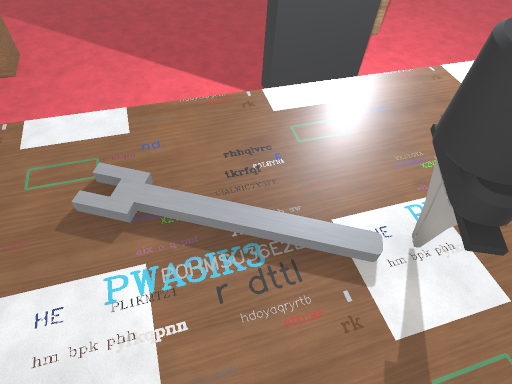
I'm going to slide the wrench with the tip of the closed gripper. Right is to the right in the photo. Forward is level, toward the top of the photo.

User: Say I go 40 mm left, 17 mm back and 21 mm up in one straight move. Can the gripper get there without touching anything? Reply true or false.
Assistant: true
